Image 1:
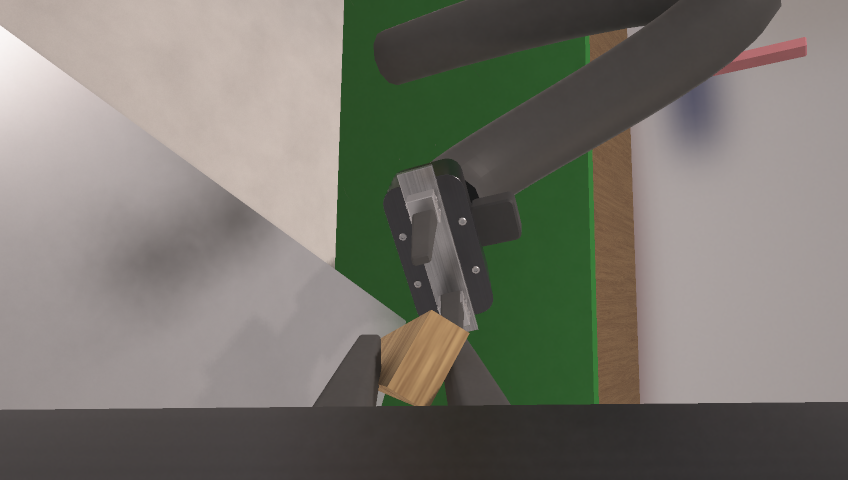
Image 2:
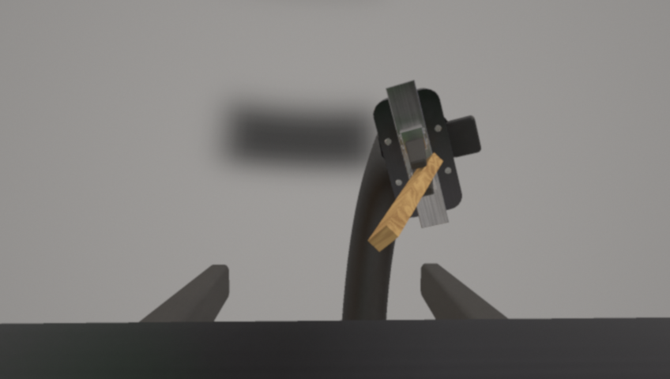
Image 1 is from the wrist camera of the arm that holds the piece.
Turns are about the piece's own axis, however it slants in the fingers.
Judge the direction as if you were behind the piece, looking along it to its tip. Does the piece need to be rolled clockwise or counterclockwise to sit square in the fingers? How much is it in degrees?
counterclockwise, 31°
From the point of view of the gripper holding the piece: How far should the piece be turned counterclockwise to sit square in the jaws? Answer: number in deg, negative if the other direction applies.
31
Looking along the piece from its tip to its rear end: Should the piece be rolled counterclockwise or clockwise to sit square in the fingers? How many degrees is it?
clockwise, 31°
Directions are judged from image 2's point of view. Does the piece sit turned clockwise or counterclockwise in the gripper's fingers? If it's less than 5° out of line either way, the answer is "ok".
counterclockwise
